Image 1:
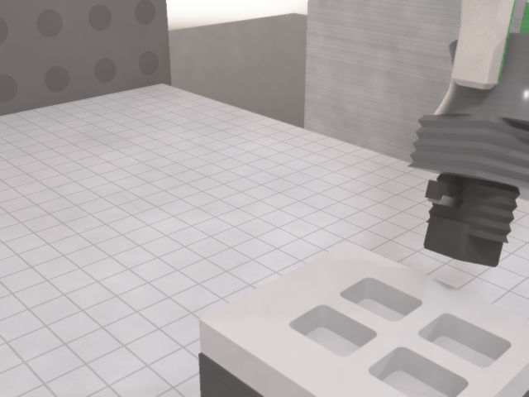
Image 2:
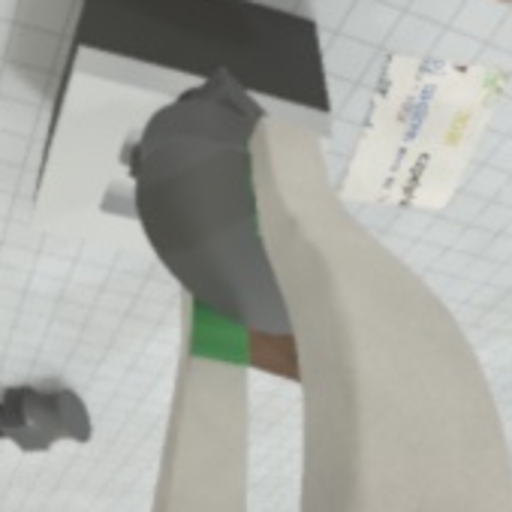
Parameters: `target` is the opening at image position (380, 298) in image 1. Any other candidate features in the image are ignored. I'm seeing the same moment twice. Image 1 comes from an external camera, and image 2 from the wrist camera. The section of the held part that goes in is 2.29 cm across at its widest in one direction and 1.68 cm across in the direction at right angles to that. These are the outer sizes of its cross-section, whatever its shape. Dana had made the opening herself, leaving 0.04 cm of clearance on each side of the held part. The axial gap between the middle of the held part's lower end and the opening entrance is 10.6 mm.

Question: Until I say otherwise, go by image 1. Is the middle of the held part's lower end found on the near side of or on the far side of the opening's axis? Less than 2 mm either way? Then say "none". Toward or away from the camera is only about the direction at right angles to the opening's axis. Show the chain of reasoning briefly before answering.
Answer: Image 1: tip at (458, 257), opening at (380, 298)
Image 2: tip at (224, 129), opening at (158, 153)
Let g be the gap along the axis, d the offset away from image 1's camera, and s the offset to the right in image 1
s ≈ 24.0 mm
In image 1 it looks 16.9 mm out along the axis: 0.84 g + 0.53 d - 0.03 s = 16.9
In image 2 it looks -8.3 mm out along the axis: 0.71 g - 0.68 d - 0.19 s = -8.3
Solving: g = 10.6 mm, d = 16.5 mm
Answer: far side

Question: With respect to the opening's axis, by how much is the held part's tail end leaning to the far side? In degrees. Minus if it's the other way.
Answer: 24

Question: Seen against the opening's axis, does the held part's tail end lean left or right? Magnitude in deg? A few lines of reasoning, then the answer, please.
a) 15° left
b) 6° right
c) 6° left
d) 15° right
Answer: Tip at (458, 257)
50 mm back along its center line: (493, 114)
If it were straight, that would be at (478, 117)
The difference has a component of 18.2 px right
At about 3.23 px/mm, that's 18.2 / 3.23 = 5.6 mm
Its tail end leans asin(5.6 / 50) = 6° that way, so its tip points left
Answer: b

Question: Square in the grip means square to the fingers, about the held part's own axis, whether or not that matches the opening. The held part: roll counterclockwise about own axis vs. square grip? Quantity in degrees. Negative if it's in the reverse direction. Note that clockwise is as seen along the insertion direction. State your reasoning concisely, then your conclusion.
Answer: Across its tip, its midline runs from (439, 253) to (477, 261)
Square in the fingers, that would run from (447, 256) to (469, 258)
So it's rolled about 28° clockwise
Answer: -28

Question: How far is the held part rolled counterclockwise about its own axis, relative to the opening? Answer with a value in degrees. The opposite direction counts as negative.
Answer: -29
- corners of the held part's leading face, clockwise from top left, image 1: (422, 247), (459, 254), (498, 268), (458, 260)
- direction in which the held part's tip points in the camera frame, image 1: [-0.22, 0.97, 0.05]
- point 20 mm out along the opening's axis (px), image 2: (155, 200)
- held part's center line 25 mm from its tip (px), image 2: (229, 160)
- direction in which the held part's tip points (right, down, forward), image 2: [-0.01, -0.38, 0.93]
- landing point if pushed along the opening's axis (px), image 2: (224, 105)
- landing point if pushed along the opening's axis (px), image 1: (454, 283)

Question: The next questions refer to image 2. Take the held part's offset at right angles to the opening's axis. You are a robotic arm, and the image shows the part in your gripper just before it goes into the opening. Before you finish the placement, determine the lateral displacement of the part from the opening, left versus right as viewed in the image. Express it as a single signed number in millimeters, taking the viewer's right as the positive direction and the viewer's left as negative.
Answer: +19.8 mm
